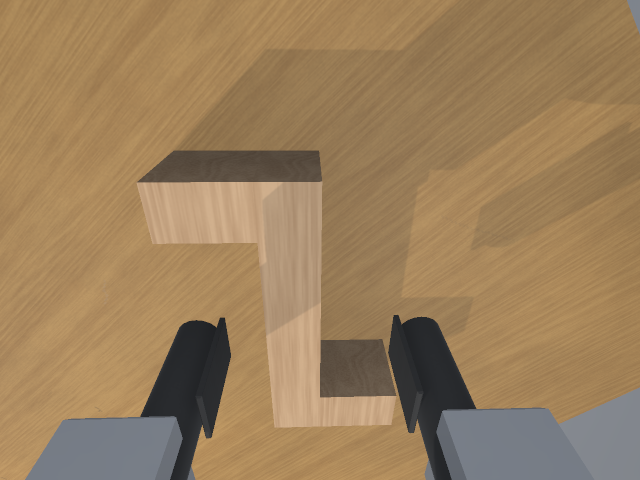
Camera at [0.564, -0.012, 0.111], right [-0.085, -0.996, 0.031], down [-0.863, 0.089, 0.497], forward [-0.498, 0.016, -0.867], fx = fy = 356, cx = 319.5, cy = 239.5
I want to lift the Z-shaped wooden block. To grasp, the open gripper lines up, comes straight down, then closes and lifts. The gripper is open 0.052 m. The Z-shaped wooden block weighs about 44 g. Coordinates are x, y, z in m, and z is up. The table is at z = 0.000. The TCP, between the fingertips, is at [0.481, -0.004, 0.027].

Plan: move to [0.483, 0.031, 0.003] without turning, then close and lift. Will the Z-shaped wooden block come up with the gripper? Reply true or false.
false

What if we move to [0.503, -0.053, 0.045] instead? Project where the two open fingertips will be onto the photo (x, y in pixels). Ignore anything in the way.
[395, 306] and [604, 303]

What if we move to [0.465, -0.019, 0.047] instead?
[278, 420] and [454, 416]

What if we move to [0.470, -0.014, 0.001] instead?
[272, 306] and [403, 304]

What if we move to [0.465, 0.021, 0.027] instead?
[166, 376] and [318, 373]
